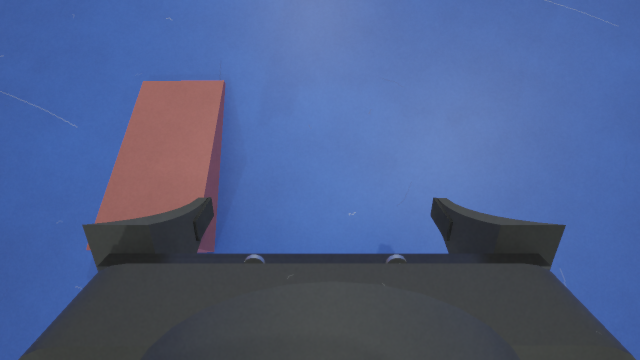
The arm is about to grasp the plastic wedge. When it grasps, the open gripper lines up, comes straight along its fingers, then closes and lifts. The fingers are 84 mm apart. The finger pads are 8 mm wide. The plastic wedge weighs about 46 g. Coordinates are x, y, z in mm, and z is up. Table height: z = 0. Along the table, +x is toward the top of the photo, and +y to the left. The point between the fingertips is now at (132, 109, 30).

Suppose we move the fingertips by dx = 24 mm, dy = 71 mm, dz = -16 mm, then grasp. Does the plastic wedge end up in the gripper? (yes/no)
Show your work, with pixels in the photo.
Open fingertips: (70, 159) and (258, 159)
Their height above the table: 14 mm
Way in: clear.
The fingers overlap it by 7 mm from their tips.
Width at the pads: 41 mm
Once gripped, the pads press on it head-on.
Weight: about 46 g
Center of mass: (167, 179)
The pads can hold that.
Answer: yes
